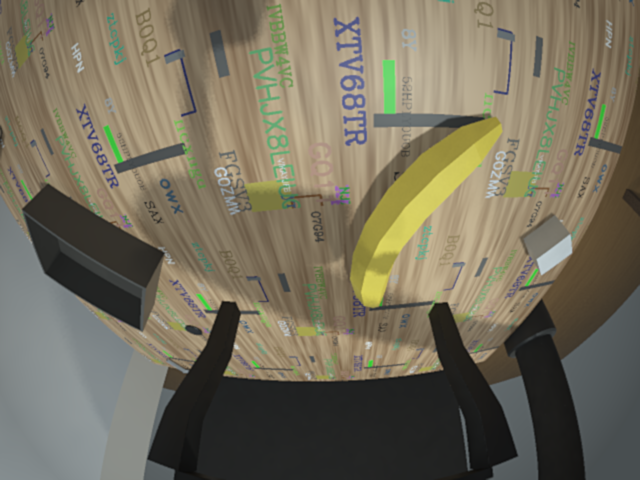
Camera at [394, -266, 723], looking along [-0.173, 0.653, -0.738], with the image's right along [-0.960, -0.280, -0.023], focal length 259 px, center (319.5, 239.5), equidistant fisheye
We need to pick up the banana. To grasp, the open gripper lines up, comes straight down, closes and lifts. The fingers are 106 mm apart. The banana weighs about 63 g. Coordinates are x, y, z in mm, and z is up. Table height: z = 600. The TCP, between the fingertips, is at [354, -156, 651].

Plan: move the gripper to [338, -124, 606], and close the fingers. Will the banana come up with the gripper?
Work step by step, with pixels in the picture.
Open fingertips: [271, 283] and [410, 283]
Their height above the table: 6 mm
Way in: clear.
The fingers overlap it by 16 mm from their tips.
Width at the pads: 24 mm
Once gripped, the pads press on it about 5° from head-on.
Weight: about 63 g
Center of mass: [398, 231], 58 mm horizontally from the middle of where it's gripped
The pads can hold that.
Answer: Yes

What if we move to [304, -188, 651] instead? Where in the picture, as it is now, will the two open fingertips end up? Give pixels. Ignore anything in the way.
[347, 293] and [522, 285]

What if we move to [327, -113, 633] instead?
[278, 323] and [421, 322]

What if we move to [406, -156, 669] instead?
[142, 310] and [346, 327]

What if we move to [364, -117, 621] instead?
[232, 297] and [379, 301]

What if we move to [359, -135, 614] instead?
[243, 277] and [396, 279]

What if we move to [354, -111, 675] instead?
[230, 371] and [397, 375]

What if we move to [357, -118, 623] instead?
[240, 301] and [388, 303]
